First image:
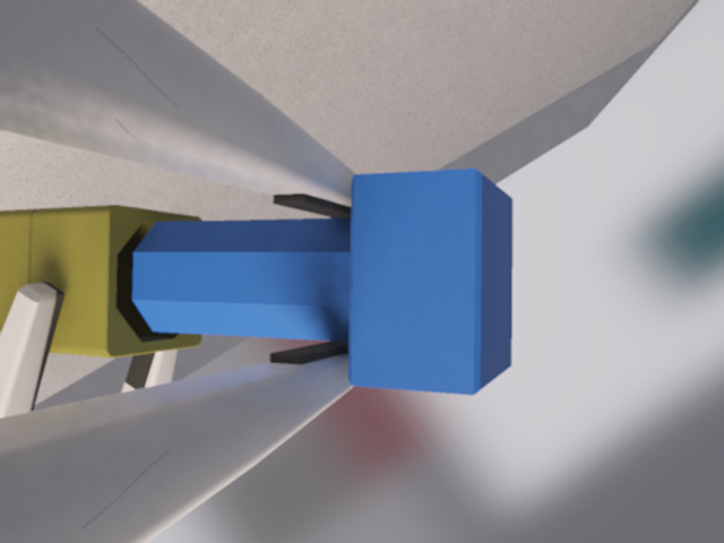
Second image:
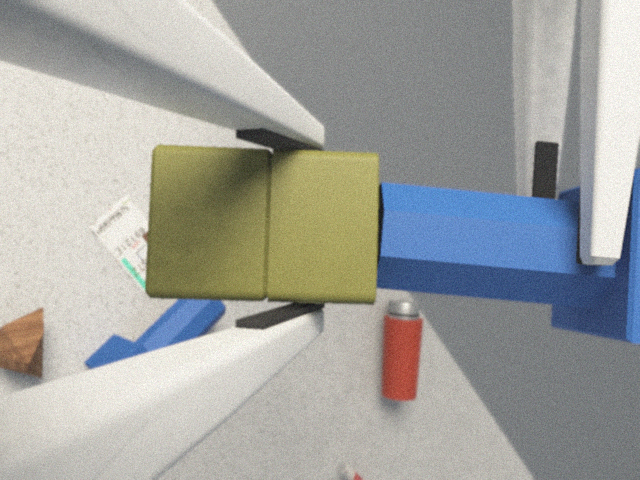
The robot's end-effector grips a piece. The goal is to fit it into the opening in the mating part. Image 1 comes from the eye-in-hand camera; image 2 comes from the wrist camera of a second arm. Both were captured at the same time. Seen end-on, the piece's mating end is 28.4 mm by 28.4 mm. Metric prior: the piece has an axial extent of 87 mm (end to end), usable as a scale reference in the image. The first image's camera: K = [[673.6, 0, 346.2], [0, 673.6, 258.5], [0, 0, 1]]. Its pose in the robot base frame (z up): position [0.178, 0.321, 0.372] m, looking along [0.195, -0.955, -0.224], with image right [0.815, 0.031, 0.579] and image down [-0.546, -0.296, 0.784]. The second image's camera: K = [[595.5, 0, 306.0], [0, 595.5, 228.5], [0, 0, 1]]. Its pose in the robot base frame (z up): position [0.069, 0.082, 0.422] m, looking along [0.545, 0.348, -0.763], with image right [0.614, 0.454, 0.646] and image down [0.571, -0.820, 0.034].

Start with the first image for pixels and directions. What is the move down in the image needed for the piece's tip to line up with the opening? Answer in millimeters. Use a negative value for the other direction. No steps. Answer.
1.3
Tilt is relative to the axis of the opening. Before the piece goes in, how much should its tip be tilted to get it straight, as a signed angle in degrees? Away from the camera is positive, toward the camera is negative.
+3°
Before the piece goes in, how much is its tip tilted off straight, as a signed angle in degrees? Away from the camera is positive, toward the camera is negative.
-3°
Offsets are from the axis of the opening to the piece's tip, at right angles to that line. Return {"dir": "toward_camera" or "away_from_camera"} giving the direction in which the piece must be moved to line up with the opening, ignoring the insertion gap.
{"dir": "toward_camera"}
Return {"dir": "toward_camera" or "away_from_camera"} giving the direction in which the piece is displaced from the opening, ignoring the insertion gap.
{"dir": "away_from_camera"}
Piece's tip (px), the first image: (168, 276)
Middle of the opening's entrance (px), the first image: (160, 281)
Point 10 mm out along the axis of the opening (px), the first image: (190, 281)
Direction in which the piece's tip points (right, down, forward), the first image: [-0.93, 0.00, 0.37]
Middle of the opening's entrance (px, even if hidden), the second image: (367, 232)
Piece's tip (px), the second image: (374, 236)
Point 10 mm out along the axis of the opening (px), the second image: (403, 234)
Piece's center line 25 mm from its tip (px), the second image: (463, 244)
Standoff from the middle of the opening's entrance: 2.2 mm
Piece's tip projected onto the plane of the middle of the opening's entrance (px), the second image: (366, 236)
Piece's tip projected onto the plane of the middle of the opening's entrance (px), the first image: (162, 276)
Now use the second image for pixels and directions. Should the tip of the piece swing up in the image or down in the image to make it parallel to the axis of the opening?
Down
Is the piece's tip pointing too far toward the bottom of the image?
No
